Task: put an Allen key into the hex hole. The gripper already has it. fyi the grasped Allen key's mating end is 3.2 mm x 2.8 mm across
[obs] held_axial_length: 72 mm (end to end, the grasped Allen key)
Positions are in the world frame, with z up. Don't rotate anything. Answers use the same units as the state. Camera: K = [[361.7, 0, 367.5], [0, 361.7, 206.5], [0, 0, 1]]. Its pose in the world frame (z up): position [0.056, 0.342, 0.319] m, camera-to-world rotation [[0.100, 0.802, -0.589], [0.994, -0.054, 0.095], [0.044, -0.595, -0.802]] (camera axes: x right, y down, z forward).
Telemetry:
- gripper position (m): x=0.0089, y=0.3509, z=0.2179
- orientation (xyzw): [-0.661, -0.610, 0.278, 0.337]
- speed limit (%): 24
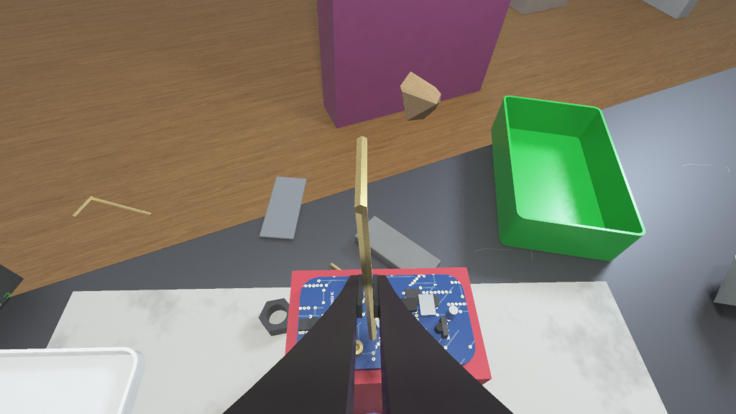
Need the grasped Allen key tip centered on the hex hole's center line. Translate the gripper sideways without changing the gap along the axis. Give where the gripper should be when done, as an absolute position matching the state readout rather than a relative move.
x=0.0019, y=0.3460, z=0.2179
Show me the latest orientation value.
[-0.661, -0.610, 0.278, 0.337]
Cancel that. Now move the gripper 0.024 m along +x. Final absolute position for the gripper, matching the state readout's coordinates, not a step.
x=0.0329, y=0.3509, z=0.2179
